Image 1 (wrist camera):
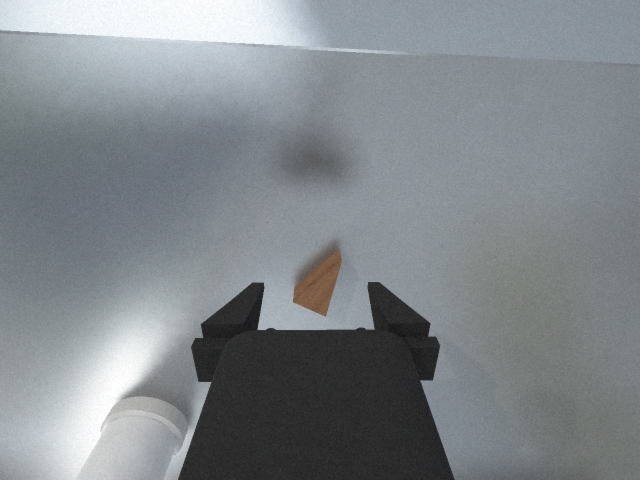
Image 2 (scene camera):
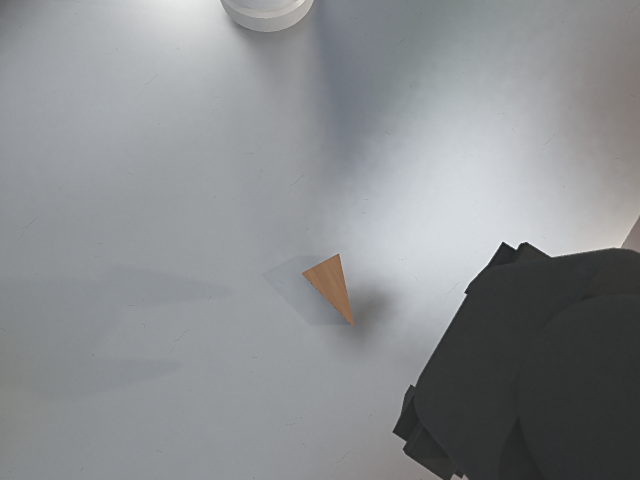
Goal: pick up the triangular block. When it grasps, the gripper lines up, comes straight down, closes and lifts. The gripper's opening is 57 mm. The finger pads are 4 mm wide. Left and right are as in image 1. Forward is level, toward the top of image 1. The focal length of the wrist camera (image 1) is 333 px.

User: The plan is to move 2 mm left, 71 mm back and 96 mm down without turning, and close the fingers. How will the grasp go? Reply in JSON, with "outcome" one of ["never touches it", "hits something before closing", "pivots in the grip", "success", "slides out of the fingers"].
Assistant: {"outcome": "success"}
